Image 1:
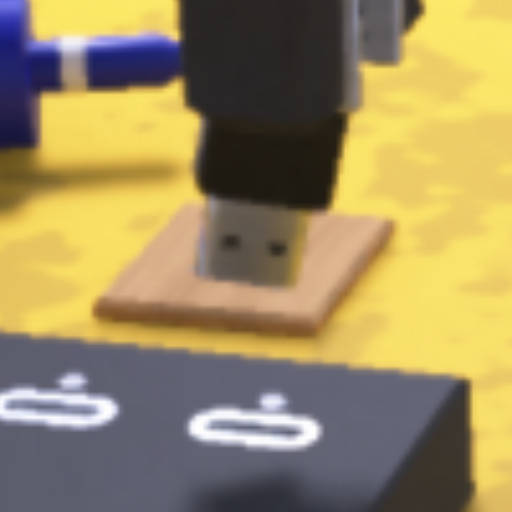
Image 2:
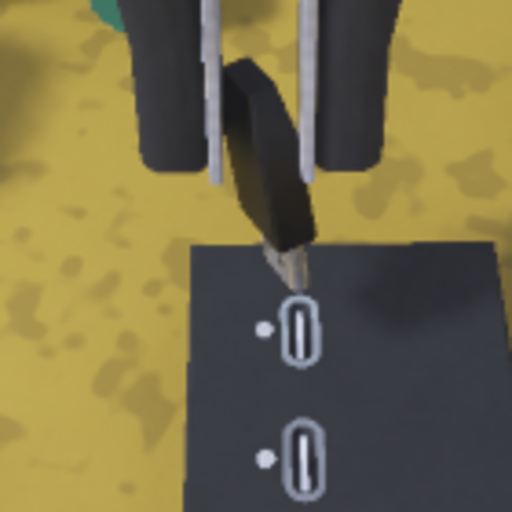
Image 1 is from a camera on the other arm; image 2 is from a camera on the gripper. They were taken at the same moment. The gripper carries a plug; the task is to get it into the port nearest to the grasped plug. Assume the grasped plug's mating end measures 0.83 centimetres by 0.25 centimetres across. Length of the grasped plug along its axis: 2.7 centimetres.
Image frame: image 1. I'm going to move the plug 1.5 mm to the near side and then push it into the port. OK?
Not yet. Swing the plug's upper end 14 degrees left and 4 degrees to the near side, pivoting on its lower end. Twist it 26 degrees clockwise, as seen from its upper end. Then make that move, and push it straight in.

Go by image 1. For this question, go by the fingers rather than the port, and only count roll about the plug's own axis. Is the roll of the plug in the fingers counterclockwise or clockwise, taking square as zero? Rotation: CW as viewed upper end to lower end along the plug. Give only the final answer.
counterclockwise
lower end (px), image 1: [244, 280]
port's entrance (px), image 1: [254, 429]
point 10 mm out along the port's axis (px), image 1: [245, 313]
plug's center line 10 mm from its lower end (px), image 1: [267, 158]
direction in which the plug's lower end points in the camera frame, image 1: [-0.21, 0.88, 0.42]
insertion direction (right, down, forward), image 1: [0.04, 0.86, 0.52]
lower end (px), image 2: [288, 271]
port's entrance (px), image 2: [300, 330]
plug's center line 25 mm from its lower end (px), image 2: [251, 91]
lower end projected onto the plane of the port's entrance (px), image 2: [287, 333]
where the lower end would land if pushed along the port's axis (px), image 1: [256, 420]

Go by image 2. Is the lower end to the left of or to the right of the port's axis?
left
